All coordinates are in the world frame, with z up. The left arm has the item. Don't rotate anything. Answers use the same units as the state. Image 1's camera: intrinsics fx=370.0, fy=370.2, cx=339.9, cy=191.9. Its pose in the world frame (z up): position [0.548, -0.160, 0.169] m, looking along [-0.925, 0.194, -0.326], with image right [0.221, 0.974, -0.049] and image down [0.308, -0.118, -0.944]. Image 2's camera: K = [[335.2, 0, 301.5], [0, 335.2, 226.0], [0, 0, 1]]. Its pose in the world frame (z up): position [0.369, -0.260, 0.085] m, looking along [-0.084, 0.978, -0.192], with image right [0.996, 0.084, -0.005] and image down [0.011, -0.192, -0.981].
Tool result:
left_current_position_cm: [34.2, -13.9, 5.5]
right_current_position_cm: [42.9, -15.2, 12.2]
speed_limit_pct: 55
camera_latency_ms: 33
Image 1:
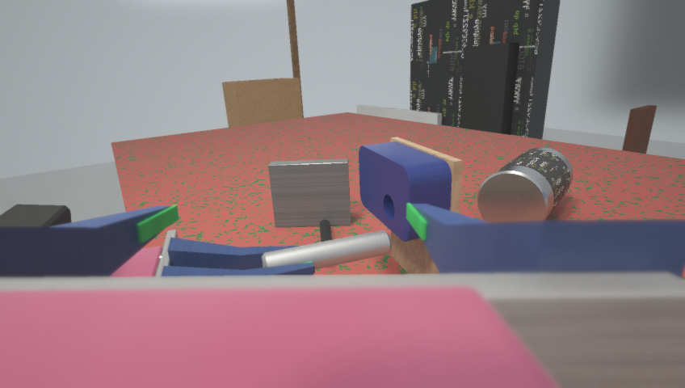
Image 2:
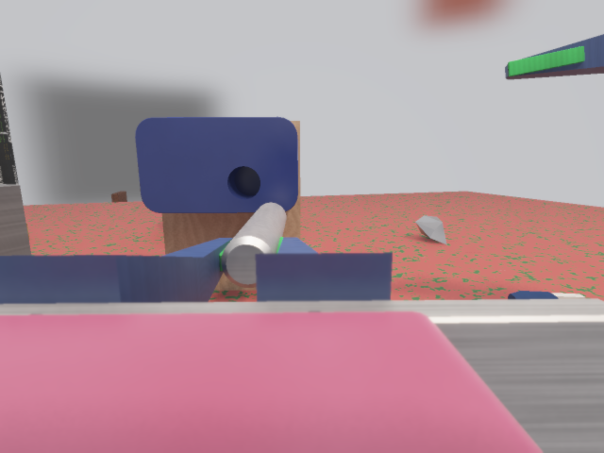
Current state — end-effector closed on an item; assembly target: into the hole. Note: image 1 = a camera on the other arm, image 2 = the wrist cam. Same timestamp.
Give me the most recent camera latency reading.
33 ms

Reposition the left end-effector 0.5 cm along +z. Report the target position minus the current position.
[0.0, 0.0, 0.5]

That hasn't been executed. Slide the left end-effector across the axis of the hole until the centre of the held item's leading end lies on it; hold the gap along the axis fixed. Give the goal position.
[32.7, -14.0, 7.3]
